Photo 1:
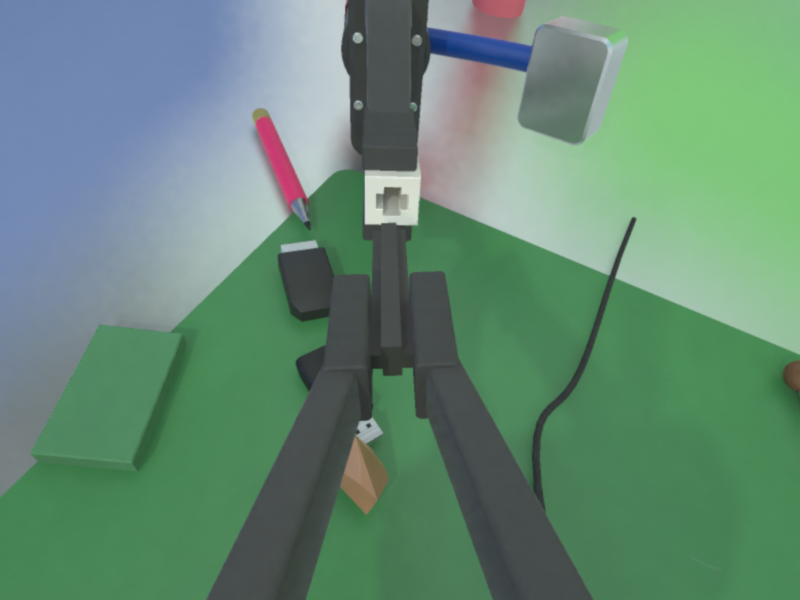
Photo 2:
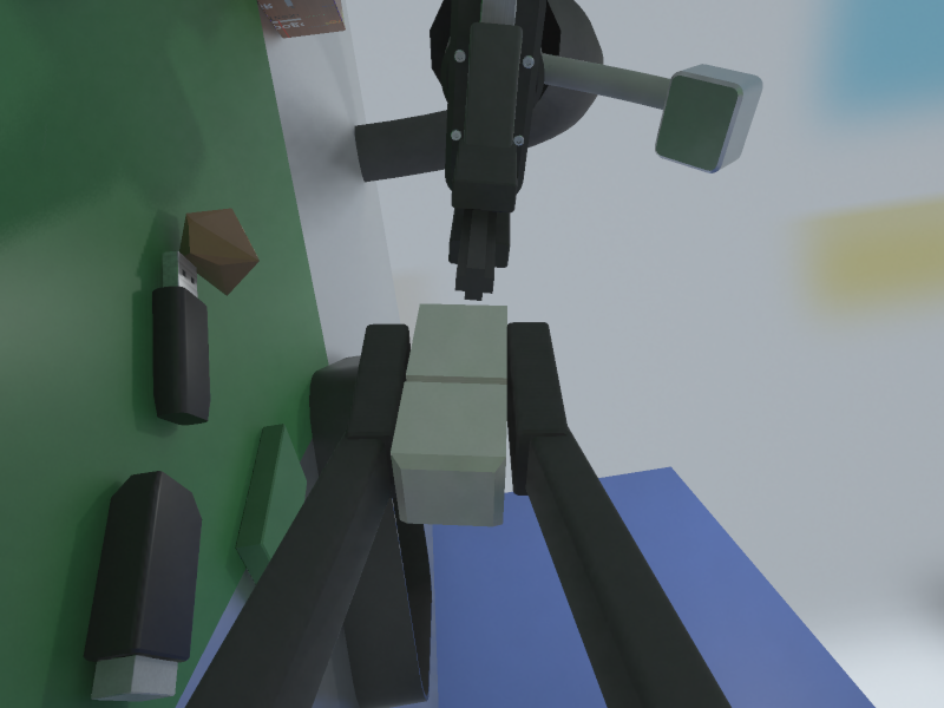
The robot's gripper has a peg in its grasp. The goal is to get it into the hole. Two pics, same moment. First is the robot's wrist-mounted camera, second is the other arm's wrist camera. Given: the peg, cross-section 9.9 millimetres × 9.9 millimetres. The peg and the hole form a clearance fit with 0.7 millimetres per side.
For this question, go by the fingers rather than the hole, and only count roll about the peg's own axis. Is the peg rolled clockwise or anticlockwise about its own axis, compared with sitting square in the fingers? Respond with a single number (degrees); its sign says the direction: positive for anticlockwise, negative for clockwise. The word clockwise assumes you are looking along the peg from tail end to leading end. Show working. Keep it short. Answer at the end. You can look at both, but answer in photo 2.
Across its leading end, its midline runs from (455, 283) to (493, 286)
Square in the fingers, that would run from (455, 283) to (493, 286)
So it's rolled about 0°
Final answer: 0
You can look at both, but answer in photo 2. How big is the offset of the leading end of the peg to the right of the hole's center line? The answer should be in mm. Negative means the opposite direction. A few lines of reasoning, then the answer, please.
Leading end at (474, 284), hole at (464, 337)
Gap along the axis ≈ 23.6 mm
Pushed straight in, it lands at (469, 342)
Its miss has a component of 6.2 px to the right
Scale that way ≈ 4.39 px/mm
Offset = 6.2 / 4.39 = 1.4 mm
Final answer: 1.4
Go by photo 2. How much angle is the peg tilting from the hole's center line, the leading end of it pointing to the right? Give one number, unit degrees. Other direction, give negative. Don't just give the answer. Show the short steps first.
Leading end at (474, 284)
30 mm back along its center line: (479, 228)
If it were straight, that would be at (479, 228)
The difference has a component of 0.0 px to the right
At about 3.37 px/mm, that's 0.0 / 3.37 = 0.0 mm
Its tail end leans asin(0.0 / 30) = 0° that way
Final answer: 0
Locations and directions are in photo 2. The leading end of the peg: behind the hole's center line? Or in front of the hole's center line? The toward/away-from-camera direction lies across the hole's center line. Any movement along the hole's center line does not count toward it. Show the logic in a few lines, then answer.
Photo 2: leading end at (474, 284), hole at (464, 337)
Photo 1: leading end at (389, 236), hole at (392, 202)
Let g be the gap along the axis, d the offset away from photo 2's camera, and s the offset to the right in photo 2
s ≈ 1.4 mm
In photo 2 it looks 13.9 mm out along the axis: 0.63 g - 0.78 d + 0.01 s = 13.9
In photo 1 it looks -1.2 mm across the axis (right is positive): -1.0 d - 0.01 s = -1.2
Solving: g = 23.5 mm, d = 1.2 mm
Final answer: behind
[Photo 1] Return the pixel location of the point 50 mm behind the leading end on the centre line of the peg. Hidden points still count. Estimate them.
(391, 353)
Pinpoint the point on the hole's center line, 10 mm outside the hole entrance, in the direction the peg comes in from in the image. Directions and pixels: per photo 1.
(392, 217)
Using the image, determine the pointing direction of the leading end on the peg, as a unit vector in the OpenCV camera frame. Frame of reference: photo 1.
[-0.03, -0.65, 0.76]
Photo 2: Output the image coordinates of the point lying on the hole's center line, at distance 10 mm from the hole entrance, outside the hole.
(466, 311)
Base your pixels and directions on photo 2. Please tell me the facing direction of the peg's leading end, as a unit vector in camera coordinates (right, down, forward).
[-0.05, 0.65, -0.76]
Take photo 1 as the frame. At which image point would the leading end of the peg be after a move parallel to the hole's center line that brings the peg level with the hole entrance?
(388, 198)
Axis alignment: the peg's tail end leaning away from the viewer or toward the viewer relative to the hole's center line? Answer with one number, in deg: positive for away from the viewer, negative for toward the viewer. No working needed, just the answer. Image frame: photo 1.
0
